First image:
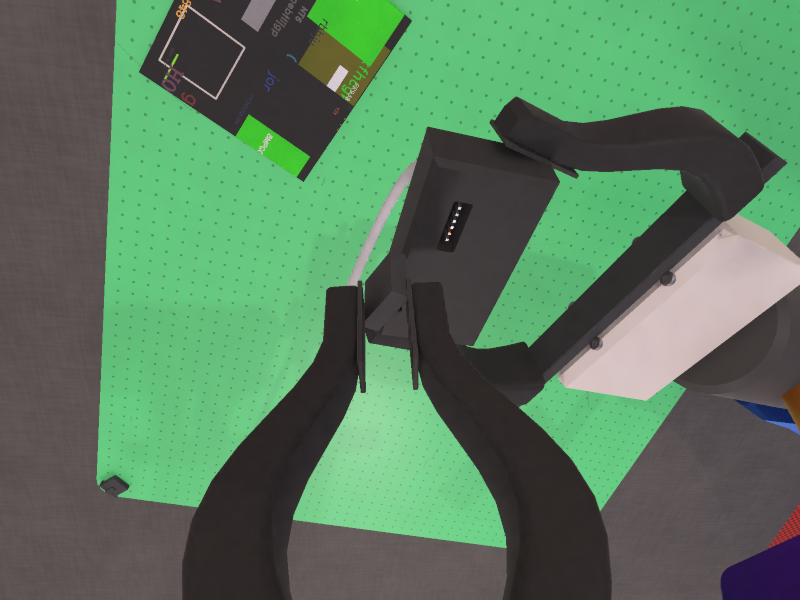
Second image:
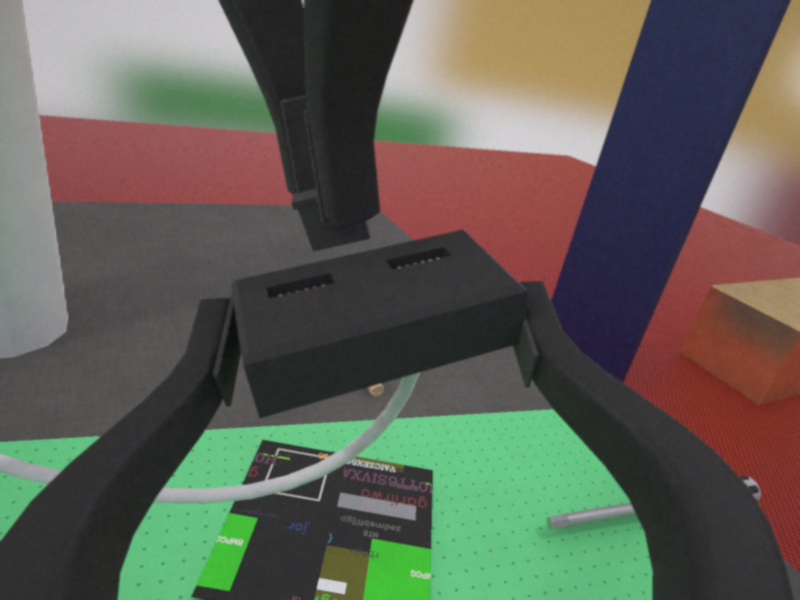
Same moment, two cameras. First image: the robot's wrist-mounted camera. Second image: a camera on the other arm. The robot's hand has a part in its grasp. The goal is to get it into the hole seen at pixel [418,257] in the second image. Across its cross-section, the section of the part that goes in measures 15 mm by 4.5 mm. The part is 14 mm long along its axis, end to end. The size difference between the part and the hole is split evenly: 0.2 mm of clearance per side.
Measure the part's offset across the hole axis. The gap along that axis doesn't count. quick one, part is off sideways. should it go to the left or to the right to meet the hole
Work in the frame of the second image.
to the right
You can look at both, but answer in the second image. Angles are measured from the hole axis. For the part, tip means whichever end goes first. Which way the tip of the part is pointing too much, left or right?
It points too much to the right.
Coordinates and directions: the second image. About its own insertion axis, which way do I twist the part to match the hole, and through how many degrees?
Counterclockwise, through 15 degrees.
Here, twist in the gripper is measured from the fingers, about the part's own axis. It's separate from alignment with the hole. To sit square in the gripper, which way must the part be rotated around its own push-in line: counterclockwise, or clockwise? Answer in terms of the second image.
It must be rotated counterclockwise, by 30 degrees.
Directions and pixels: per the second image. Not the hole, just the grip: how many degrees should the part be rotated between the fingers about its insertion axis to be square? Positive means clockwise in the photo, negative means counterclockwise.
-30°
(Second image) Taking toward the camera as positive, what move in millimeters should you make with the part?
9.9 mm
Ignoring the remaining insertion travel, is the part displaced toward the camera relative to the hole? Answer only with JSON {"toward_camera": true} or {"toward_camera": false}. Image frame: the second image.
{"toward_camera": false}
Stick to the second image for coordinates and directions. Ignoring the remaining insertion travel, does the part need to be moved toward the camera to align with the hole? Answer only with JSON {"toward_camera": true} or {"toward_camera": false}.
{"toward_camera": true}
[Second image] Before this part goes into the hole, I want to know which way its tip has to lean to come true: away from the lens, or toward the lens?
Toward the lens
